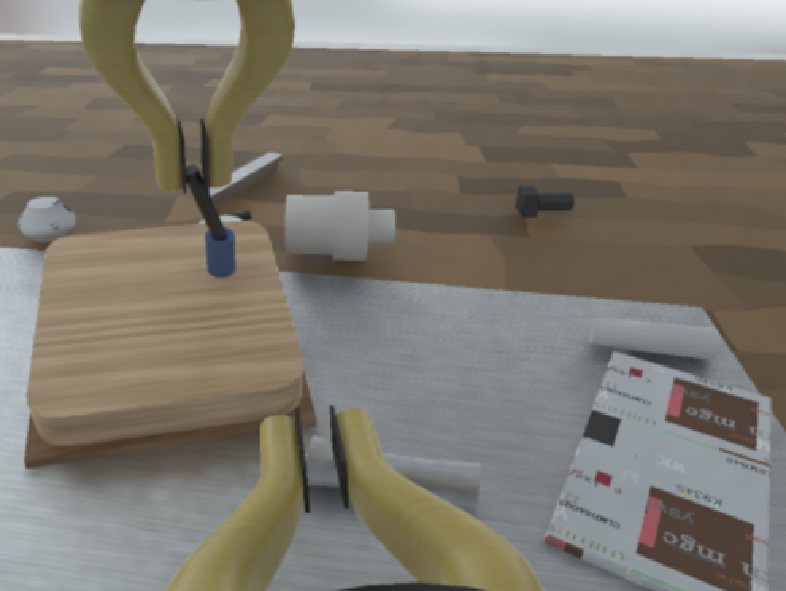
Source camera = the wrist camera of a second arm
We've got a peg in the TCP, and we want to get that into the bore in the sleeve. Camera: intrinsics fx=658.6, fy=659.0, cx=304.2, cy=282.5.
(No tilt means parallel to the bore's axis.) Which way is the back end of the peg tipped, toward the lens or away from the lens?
Toward the lens
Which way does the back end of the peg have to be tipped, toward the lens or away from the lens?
Away from the lens
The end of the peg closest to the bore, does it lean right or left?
It leans right.
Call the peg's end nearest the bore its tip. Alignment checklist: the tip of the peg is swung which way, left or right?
right
